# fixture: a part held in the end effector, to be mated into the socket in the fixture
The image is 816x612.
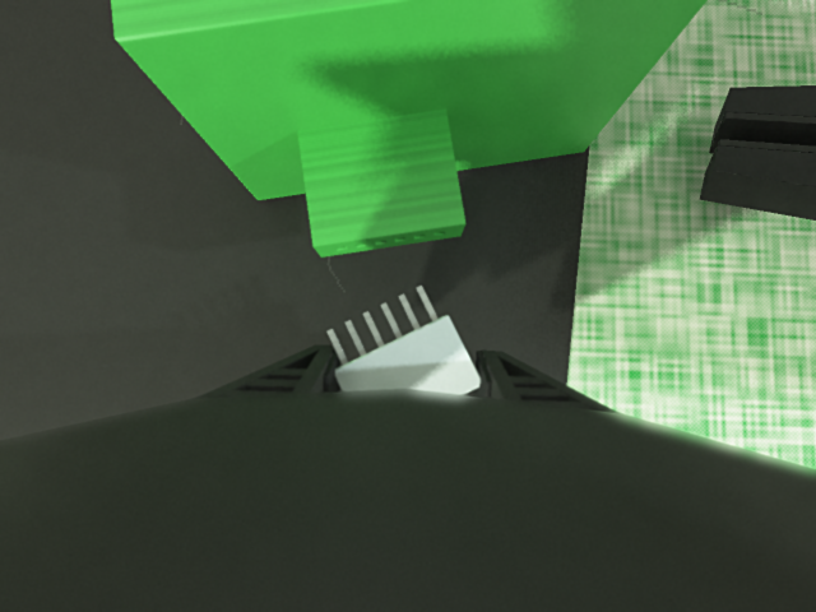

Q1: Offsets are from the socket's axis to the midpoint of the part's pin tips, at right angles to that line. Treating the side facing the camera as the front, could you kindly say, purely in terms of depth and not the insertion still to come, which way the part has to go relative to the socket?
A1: Toward the front

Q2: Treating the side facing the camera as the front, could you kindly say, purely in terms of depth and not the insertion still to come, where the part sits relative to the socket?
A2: Behind it

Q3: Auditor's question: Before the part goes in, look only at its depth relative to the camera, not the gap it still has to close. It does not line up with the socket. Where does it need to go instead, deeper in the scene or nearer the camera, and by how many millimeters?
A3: Nearer the camera, 2.2 mm

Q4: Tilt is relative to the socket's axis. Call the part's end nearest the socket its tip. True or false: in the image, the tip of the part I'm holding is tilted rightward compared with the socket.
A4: False

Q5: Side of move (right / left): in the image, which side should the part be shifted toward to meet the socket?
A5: Right
